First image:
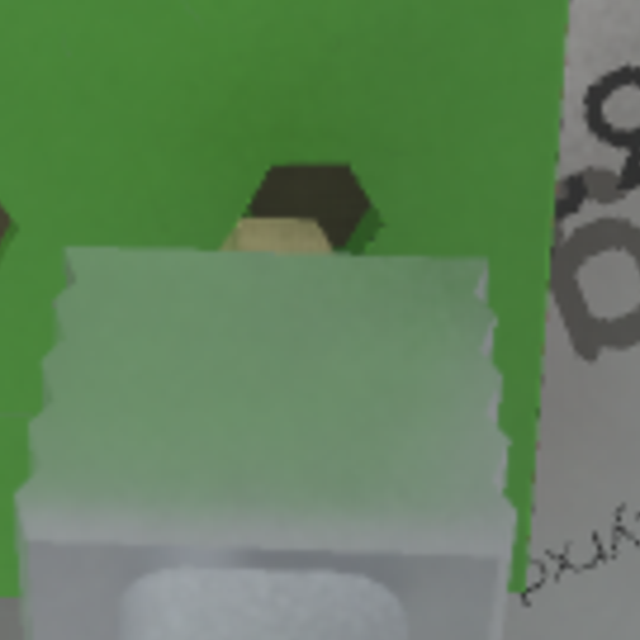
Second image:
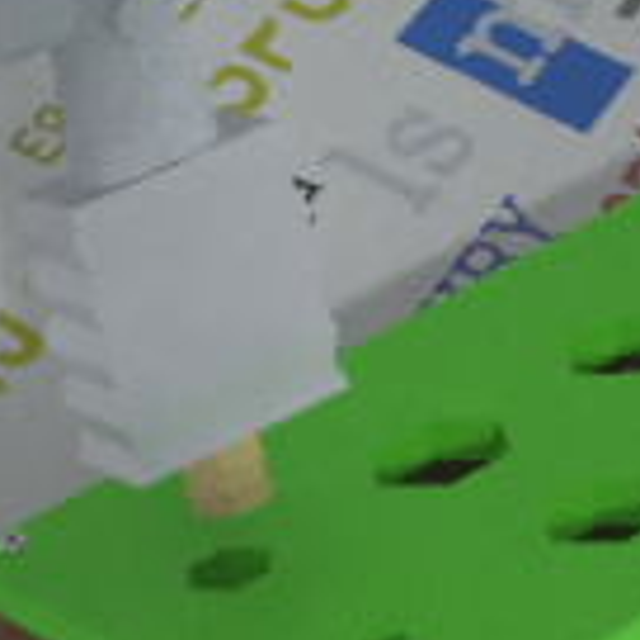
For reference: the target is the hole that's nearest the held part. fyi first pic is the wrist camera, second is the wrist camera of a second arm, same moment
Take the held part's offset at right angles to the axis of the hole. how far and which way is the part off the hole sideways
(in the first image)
2.5 mm left
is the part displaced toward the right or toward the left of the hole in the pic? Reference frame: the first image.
toward the left
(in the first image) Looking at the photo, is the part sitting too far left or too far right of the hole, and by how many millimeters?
Too far left, 2.5 mm
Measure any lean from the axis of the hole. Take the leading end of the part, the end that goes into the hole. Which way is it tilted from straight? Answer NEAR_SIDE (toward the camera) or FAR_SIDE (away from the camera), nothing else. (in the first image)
NEAR_SIDE
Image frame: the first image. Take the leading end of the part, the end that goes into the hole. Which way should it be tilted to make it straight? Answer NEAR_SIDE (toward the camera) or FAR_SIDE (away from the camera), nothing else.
FAR_SIDE
